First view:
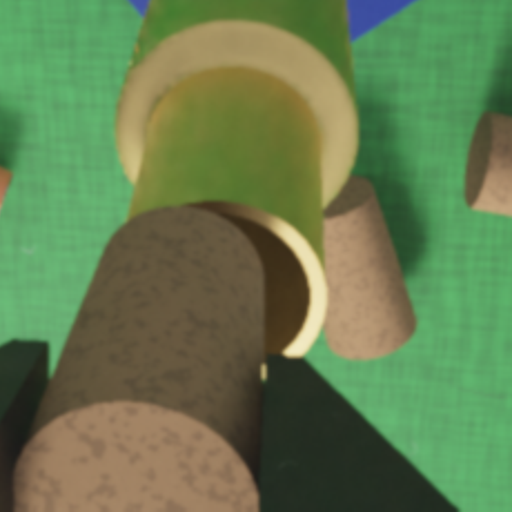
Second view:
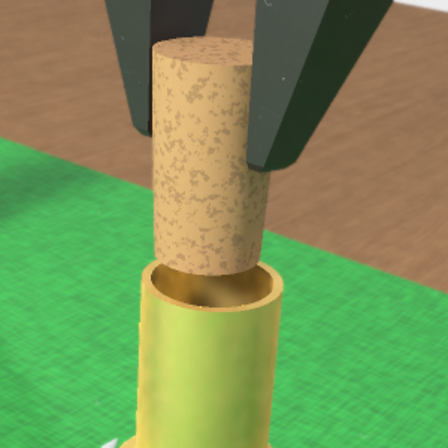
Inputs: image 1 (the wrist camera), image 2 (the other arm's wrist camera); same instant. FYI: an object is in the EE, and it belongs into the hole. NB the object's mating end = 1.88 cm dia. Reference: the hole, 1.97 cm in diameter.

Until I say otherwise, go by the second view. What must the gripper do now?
Move the object 1 mm right and 5 mm towards the camera. Then guide it straight in.
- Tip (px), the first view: [180, 280]
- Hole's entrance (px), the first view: [218, 295]
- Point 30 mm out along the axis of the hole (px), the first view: [196, 499]
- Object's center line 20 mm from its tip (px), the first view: [156, 402]
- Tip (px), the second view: [207, 253]
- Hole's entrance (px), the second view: [212, 279]
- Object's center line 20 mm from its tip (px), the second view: [213, 135]
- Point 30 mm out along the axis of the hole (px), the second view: [224, 97]
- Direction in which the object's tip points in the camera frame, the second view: [-0.05, 0.92, 0.40]
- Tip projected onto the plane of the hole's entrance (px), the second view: [206, 266]
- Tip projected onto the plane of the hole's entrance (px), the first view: [182, 267]

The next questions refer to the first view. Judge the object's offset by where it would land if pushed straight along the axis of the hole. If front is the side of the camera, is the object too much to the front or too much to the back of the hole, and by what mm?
Too much to the front, 3 mm.

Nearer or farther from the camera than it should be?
nearer
